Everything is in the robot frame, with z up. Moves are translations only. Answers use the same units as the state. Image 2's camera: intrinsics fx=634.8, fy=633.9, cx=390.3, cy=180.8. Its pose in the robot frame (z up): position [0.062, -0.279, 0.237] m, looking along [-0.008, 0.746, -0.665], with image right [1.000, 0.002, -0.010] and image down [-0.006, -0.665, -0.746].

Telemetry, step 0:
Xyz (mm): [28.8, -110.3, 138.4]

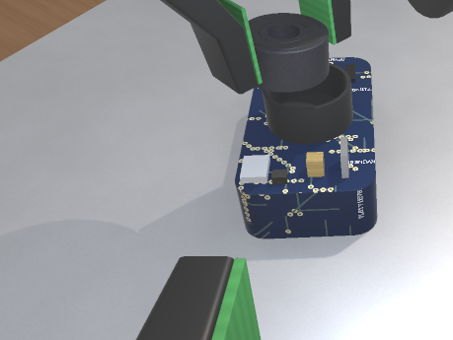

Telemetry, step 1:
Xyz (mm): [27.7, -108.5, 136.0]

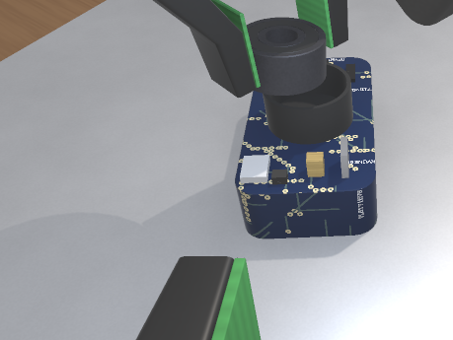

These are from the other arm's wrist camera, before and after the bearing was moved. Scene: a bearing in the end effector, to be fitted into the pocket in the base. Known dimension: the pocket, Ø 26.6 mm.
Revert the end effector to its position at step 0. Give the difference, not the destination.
[1.1, -1.8, 2.4]
